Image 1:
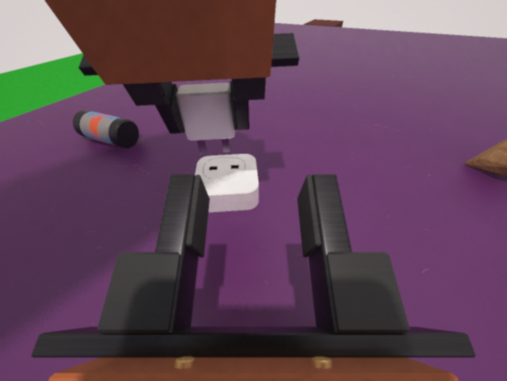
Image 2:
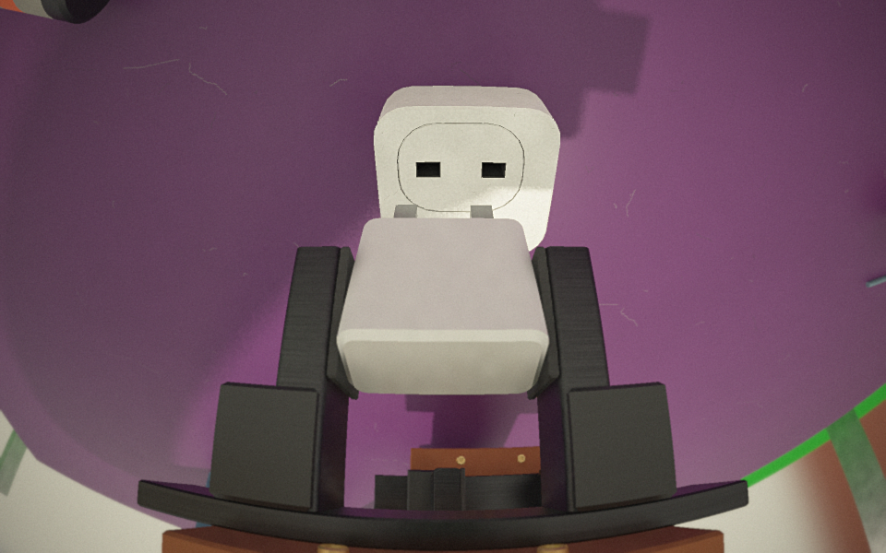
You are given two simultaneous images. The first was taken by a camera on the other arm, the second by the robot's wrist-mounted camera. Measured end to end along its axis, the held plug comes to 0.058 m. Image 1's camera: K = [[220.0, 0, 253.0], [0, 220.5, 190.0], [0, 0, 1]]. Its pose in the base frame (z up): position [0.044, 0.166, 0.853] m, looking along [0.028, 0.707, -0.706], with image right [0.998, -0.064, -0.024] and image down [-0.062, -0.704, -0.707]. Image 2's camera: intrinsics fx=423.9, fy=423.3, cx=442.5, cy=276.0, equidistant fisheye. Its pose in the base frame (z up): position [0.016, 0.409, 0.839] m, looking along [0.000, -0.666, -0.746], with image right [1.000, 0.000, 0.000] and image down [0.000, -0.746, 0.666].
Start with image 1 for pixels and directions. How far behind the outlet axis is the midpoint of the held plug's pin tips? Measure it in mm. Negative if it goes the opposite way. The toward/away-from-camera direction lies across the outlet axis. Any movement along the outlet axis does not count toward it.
-1
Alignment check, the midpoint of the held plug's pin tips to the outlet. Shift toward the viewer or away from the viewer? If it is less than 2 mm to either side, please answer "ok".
ok
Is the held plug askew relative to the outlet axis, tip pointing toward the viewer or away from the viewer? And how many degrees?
0°
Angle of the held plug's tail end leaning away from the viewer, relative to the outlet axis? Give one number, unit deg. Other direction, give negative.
0
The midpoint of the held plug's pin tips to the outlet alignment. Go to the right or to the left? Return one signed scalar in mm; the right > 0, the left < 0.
6
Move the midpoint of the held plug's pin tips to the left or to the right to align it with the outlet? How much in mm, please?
6 mm right
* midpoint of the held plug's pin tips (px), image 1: [215, 151]
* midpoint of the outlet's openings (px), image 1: [224, 167]
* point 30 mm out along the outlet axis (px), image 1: [220, 142]
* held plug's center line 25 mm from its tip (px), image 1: [210, 127]
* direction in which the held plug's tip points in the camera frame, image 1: [0.03, 0.71, 0.71]
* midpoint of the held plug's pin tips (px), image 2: [443, 209]
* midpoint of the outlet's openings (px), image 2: [461, 169]
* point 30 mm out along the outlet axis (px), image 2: [464, 219]
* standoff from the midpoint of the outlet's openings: 21 mm
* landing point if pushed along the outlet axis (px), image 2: [443, 175]
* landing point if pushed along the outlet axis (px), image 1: [218, 169]
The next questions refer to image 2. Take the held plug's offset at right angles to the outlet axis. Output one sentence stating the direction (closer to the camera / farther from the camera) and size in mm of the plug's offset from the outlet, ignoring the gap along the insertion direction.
The plug is 2 mm farther from the camera.
